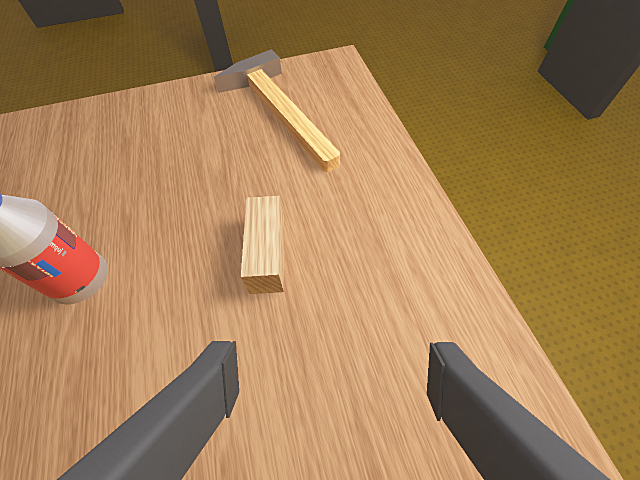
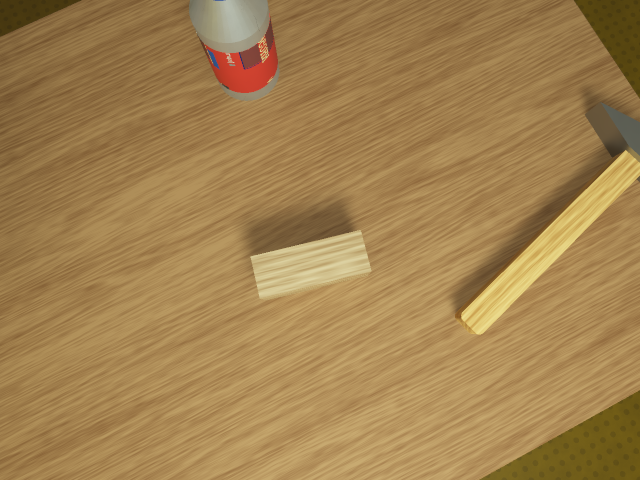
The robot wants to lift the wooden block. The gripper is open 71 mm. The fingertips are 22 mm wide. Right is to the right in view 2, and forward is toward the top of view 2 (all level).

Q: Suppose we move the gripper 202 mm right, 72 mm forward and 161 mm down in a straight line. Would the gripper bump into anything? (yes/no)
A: yes
